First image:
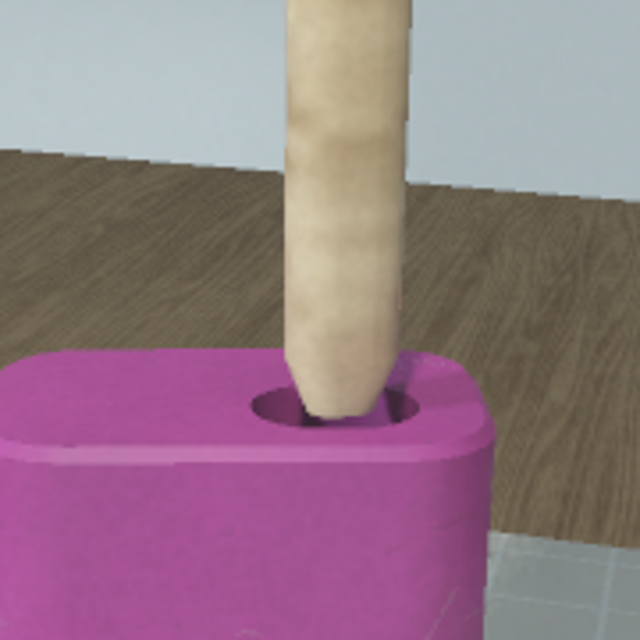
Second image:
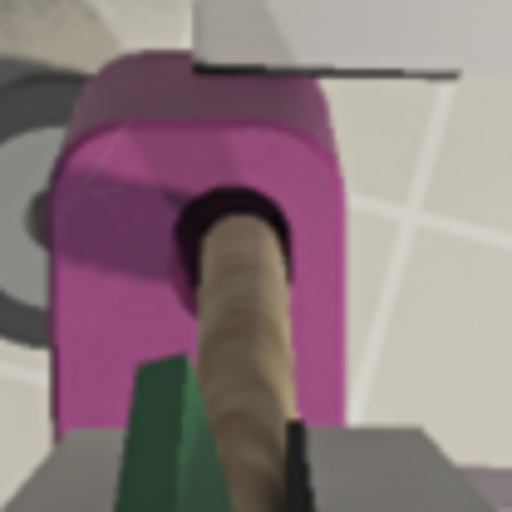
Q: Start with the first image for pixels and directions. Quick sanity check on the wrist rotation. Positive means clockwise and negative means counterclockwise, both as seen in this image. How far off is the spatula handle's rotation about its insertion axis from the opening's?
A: -15°
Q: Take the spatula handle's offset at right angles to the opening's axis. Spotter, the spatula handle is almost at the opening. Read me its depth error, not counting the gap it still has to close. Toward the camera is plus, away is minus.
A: +1.0 mm
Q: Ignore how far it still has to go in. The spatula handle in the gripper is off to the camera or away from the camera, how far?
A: To the camera, 1.0 mm.
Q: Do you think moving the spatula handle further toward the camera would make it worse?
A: Yes
